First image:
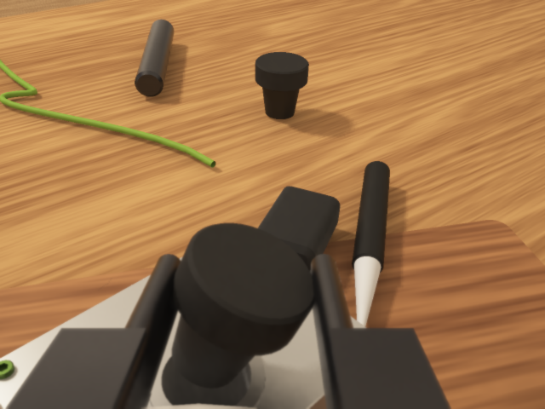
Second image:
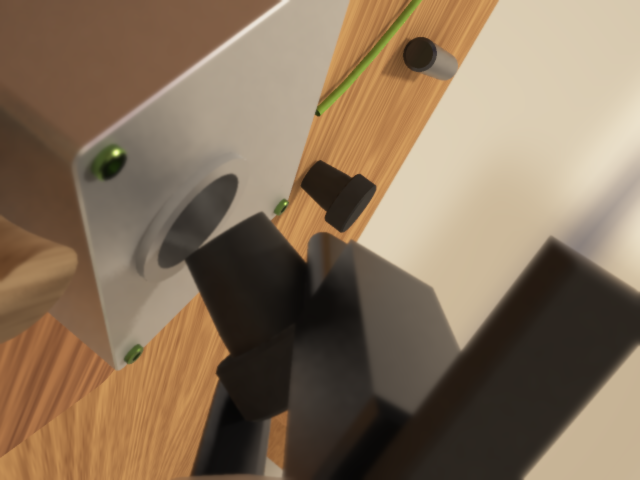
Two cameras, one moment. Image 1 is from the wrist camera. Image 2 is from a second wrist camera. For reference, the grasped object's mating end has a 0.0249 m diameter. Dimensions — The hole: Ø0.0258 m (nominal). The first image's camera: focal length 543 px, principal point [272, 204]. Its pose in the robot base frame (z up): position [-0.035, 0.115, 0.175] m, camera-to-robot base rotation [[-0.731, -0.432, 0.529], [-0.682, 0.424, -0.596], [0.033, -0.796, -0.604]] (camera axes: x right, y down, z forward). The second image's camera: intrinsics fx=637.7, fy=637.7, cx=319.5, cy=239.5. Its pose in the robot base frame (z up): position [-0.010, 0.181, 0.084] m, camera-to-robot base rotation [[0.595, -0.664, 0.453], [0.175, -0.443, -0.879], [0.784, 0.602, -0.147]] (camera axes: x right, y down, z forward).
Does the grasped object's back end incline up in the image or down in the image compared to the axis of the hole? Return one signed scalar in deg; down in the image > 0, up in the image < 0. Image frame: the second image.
+19.0

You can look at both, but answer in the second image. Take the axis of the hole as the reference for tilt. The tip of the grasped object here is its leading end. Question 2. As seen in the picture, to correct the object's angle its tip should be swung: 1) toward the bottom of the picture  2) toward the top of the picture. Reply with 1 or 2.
1

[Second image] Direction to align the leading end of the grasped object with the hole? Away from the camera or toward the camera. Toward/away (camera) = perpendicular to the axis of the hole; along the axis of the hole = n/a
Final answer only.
Toward

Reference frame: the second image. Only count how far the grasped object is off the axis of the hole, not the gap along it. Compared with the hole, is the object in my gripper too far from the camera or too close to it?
It's too far from the camera.

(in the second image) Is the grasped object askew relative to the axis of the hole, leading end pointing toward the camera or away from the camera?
Toward

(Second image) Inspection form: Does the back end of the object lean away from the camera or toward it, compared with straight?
The back end leans 11.1° away from the camera.
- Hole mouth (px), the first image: [206, 375]
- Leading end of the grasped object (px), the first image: [205, 357]
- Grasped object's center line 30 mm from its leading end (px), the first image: [245, 285]
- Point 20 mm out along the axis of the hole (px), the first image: [203, 329]
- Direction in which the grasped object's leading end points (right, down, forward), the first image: [-0.40, 0.76, 0.51]
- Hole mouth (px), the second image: [199, 221]
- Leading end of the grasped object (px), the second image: [224, 235]
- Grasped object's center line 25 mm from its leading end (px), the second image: [285, 331]
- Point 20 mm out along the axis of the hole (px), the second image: [270, 277]
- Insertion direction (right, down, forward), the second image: [-0.78, -0.60, 0.15]
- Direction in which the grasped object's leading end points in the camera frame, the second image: [-0.54, -0.84, -0.01]
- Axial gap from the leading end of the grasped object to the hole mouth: 5.8 mm
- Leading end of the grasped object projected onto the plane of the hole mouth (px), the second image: [204, 220]
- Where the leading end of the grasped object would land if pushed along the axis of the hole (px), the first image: [206, 370]
